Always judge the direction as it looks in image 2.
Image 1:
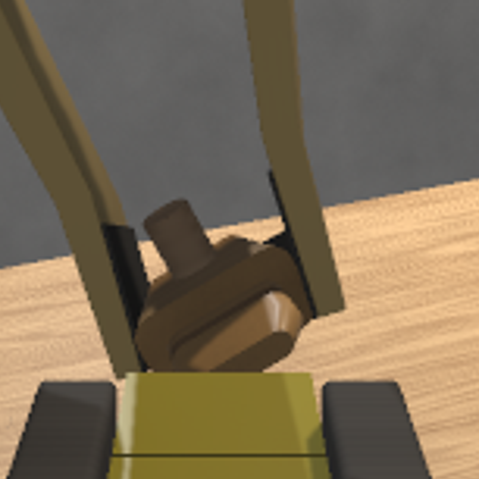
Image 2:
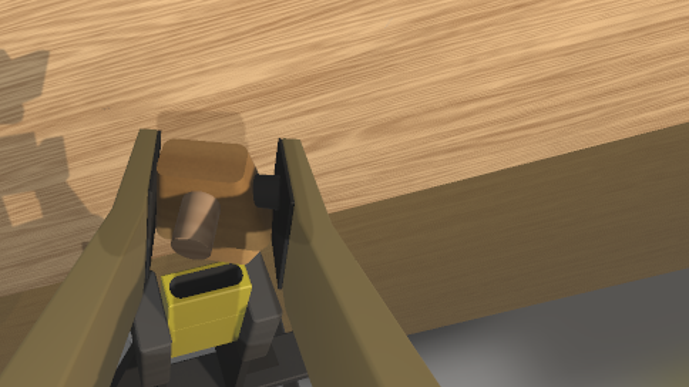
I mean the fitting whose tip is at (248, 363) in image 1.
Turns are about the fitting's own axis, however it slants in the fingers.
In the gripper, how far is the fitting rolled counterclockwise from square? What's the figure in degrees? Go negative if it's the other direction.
-10
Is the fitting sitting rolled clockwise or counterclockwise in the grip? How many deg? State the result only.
clockwise, 10°
